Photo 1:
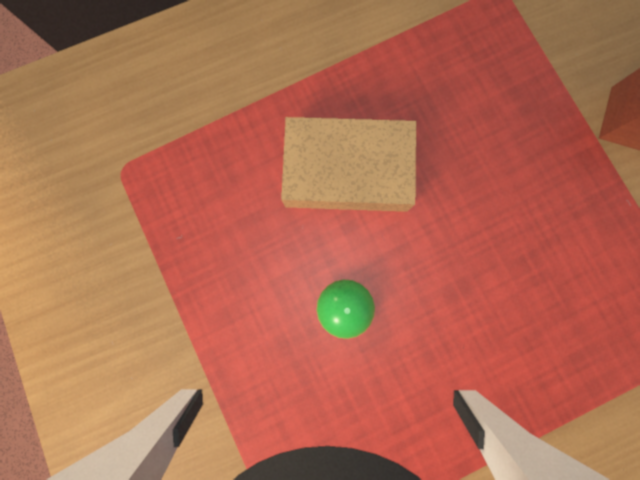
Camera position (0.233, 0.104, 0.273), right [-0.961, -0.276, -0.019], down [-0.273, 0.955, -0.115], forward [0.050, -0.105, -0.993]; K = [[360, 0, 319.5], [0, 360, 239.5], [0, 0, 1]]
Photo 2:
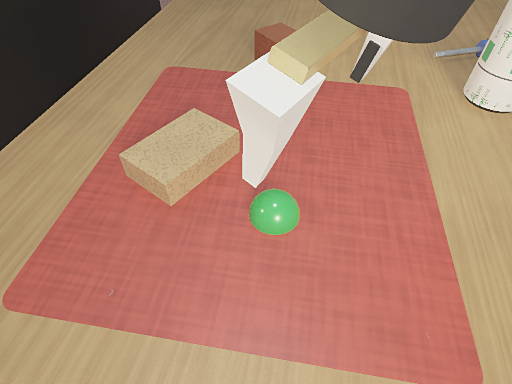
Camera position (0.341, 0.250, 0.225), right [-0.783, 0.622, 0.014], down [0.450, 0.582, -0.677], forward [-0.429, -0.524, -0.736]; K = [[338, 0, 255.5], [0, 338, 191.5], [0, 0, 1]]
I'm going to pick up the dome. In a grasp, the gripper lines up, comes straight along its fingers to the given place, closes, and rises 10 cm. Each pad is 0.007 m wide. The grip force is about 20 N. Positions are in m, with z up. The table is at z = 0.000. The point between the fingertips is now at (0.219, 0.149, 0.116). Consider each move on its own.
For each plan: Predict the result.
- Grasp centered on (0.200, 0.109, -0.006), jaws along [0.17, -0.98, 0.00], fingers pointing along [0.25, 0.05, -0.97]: A finger hits the table on the way in.
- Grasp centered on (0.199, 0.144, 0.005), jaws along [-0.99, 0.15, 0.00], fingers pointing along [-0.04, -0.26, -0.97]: A finger catches its edge, and pushes it aside.
